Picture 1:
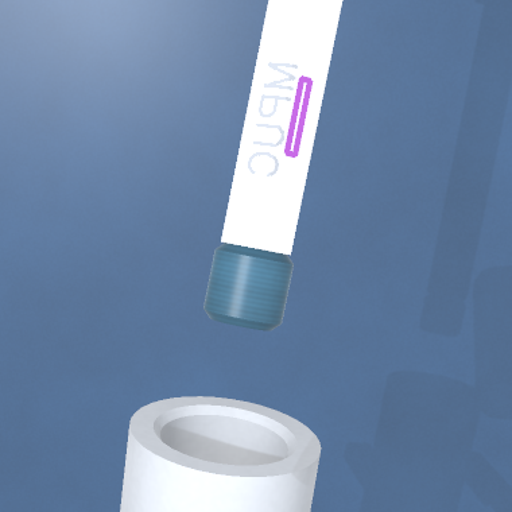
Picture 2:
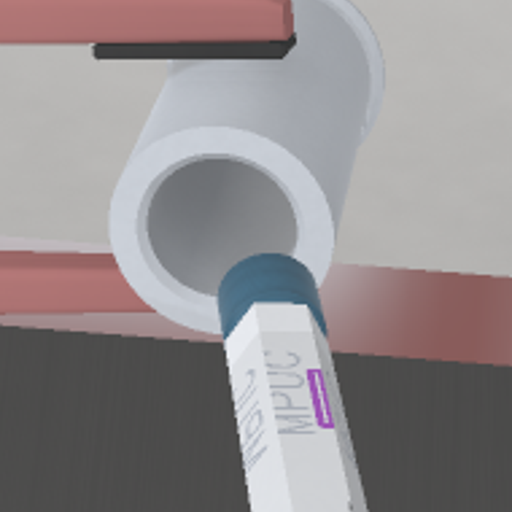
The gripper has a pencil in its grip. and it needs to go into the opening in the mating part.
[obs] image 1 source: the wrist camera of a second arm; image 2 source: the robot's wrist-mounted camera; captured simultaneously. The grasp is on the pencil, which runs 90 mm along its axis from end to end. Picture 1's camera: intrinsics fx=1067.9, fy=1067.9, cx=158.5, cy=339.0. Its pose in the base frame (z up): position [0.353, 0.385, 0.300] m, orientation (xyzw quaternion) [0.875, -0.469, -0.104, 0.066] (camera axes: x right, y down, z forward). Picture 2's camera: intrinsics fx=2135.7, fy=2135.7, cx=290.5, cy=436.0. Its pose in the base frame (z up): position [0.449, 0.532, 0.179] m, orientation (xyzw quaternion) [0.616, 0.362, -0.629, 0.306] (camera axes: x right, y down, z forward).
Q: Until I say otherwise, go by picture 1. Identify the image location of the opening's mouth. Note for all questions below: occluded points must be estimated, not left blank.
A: [225, 433]

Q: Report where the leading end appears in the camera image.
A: [240, 324]

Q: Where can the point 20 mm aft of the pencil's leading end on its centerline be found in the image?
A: [275, 153]

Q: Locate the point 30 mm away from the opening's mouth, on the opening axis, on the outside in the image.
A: [261, 173]

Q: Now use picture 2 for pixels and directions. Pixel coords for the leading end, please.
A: [266, 291]

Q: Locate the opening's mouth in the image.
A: [220, 233]

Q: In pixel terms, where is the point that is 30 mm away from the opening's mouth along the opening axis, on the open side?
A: [168, 380]

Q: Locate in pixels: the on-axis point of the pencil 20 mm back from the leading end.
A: [290, 411]

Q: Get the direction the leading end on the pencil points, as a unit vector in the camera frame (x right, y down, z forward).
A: [-0.11, -0.56, 0.82]

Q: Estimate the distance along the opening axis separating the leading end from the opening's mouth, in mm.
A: 11.4 mm

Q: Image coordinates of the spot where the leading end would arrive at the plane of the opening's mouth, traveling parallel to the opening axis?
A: [281, 239]

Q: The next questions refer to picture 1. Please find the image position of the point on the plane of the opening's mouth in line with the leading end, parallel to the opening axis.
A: [228, 414]

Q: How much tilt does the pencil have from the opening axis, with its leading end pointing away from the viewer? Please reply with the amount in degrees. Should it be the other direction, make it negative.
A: -13

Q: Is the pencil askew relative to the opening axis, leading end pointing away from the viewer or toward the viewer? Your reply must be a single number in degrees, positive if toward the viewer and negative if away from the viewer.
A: +13

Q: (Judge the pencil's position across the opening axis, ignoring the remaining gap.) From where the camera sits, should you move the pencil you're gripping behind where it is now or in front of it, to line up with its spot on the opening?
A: In front

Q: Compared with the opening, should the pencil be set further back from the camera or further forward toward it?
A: Further forward
